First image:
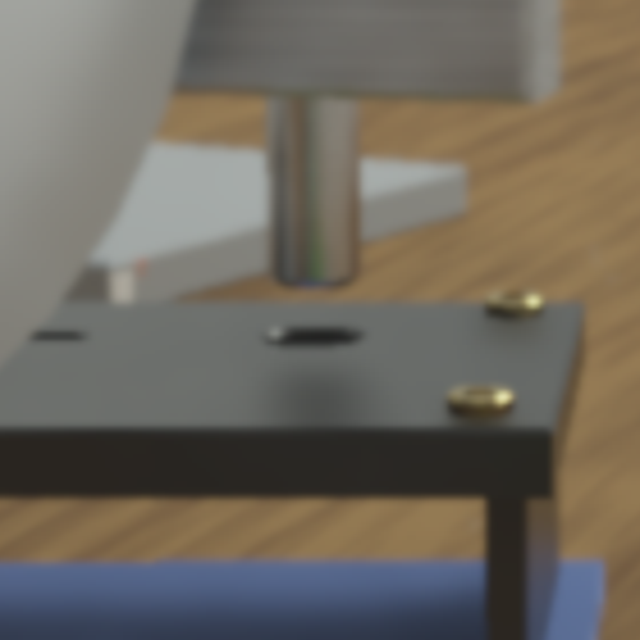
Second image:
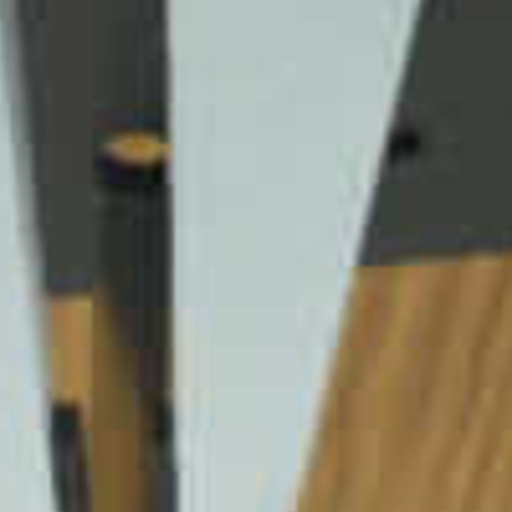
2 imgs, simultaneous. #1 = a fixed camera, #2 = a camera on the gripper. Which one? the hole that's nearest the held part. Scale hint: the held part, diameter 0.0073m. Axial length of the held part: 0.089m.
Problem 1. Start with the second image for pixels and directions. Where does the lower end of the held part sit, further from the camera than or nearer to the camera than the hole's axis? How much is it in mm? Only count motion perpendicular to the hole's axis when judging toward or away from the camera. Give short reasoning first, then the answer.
The second image: leading end at (136, 215), hole at (137, 172)
The first image: leading end at (315, 282), hole at (313, 336)
Let g be the gap along the axis, d the offset away from the second image's camera, and s the offset to the right in the second image
s ≈ 0.1 mm
In the second image it looks 3.5 mm out along the axis: 0.71 g + 0.7 d = 3.5
In the first image it looks 4.2 mm out along the axis: 0.98 g + 0.19 d + 0.06 s = 4.2
Solving: g = 4.1 mm, d = 0.8 mm
=> further, 0.8 mm
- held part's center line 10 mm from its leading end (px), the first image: (313, 155)
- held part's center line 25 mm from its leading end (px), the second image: (130, 447)
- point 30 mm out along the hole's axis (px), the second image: (129, 449)
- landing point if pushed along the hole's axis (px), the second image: (137, 179)
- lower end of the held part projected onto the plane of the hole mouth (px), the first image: (315, 334)
